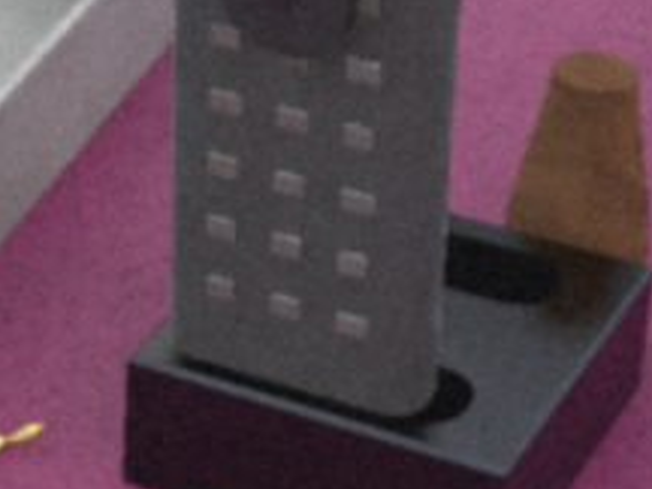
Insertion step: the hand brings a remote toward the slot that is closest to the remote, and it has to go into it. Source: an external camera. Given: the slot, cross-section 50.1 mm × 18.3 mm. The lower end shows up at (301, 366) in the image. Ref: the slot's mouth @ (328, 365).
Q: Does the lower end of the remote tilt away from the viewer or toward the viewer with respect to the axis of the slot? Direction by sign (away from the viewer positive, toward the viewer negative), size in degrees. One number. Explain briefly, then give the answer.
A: Lower end at (301, 366)
50 mm back along its center line: (310, 113)
If it were straight, that would be at (319, 102)
The difference has a component of 10.7 px toward the viewer
At about 3.02 px/mm, that's 10.7 / 3.02 = 3.5 mm
Its rear end leans asin(3.5 / 50) = 4° that way, so its lower end points away from the viewer
Answer: 4
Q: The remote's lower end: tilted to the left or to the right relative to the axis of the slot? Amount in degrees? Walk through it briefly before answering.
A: Lower end at (301, 366)
50 mm back along its center line: (310, 113)
If it were straight, that would be at (319, 102)
The difference has a component of 8.4 px to the left
At about 6.36 px/mm, that's 8.4 / 6.36 = 1.3 mm
Its rear end leans asin(1.3 / 50) = 1° that way, so its lower end points to the right
Answer: 1° right
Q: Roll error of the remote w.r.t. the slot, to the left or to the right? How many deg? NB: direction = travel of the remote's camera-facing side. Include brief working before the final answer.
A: Across its lower end, its midline runs from (183, 331) to (423, 402)
Matched to the slot, that would run from (184, 330) to (422, 403)
So it's rolled about 0°
Answer: 0°
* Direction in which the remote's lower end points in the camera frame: [0.03, 0.82, 0.57]
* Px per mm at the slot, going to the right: 6.0
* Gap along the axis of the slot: 1.2 mm
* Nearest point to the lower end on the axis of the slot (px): (329, 359)
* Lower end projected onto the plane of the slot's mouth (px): (300, 372)
